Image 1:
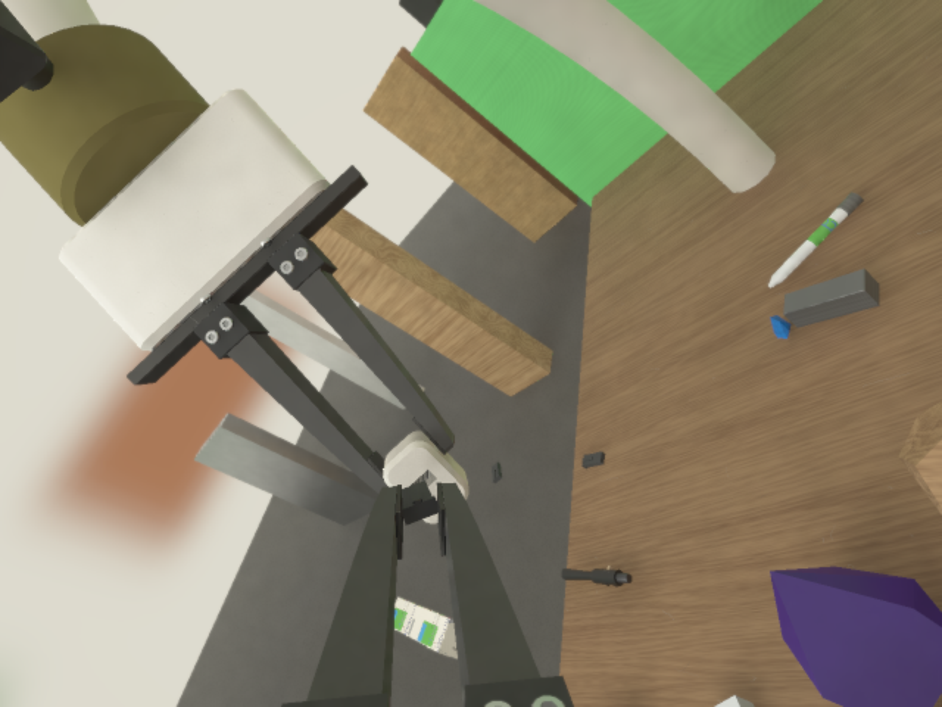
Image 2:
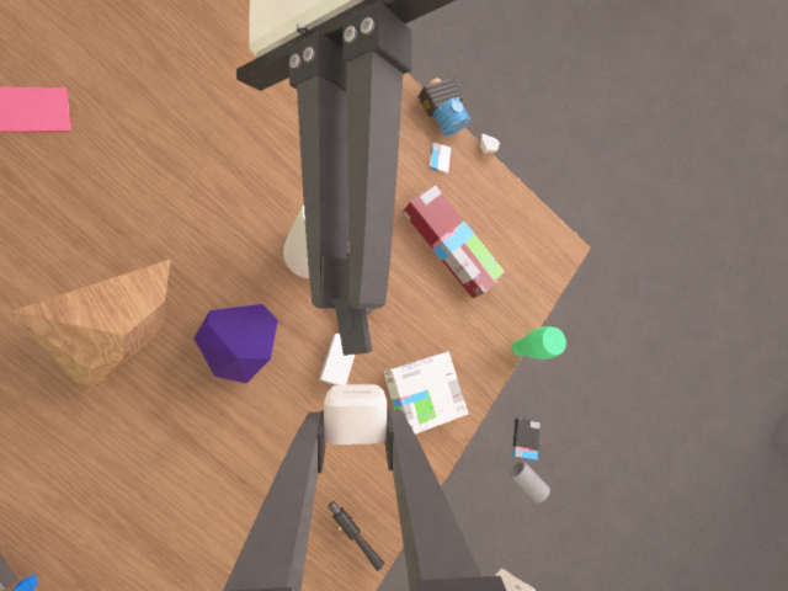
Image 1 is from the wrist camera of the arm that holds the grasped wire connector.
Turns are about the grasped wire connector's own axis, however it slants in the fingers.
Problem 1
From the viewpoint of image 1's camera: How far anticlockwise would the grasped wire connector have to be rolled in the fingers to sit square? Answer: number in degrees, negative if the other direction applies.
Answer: -16
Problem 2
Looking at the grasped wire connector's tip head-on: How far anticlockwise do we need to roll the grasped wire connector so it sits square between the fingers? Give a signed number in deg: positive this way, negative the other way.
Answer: +16
